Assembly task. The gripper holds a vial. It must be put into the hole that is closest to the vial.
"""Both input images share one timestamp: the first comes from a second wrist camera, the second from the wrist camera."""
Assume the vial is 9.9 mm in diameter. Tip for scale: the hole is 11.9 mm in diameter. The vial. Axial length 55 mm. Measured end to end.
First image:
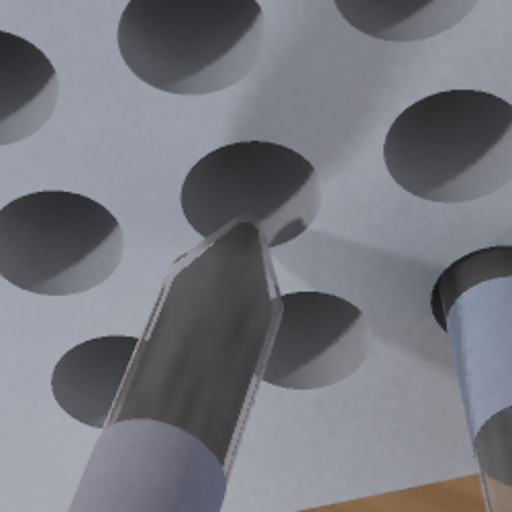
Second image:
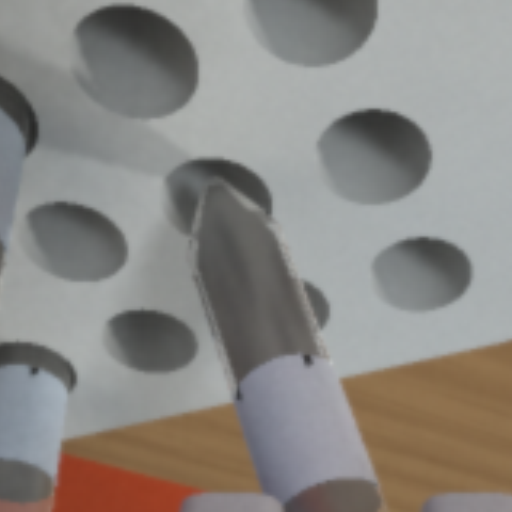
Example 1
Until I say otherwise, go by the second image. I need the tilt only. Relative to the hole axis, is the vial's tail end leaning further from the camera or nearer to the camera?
Nearer
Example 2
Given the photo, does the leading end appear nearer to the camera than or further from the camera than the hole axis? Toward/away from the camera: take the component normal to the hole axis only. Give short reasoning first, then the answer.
The second image: leading end at [213, 186], hole at [216, 203]
The first image: leading end at [249, 225], hole at [251, 196]
Let g be the gap along the axis, d the offset away from the second image's camera, and s the offset to the right in the second image
s ≈ -0.4 mm
In the second image it looks -1.6 mm out along the axis: 0.7 g + 0.72 d = -1.6
In the first image it looks 2.4 mm out along the axis: 0.65 g - 0.72 d - 0.23 s = 2.4
Solving: g = 0.5 mm, d = -2.7 mm
=> Nearer
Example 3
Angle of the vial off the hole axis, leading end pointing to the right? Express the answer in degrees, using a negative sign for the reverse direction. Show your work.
Leading end at [213, 186]
30 mm back along its center line: [293, 411]
If it were straight, that would be at [196, 426]
The difference has a component of 94.5 px to the right
At about 10.89 px/mm, that's 94.5 / 10.89 = 8.7 mm
Its tail end leans asin(8.7 / 30) = 17° that way, so its leading end points to the left
=> -17
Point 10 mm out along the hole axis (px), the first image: [259, 279]
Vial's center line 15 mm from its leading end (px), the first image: [203, 349]
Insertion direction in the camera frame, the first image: [0.02, -0.52, 0.85]
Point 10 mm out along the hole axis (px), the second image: [211, 276]
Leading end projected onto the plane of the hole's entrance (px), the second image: [214, 183]
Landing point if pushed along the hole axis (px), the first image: [248, 221]
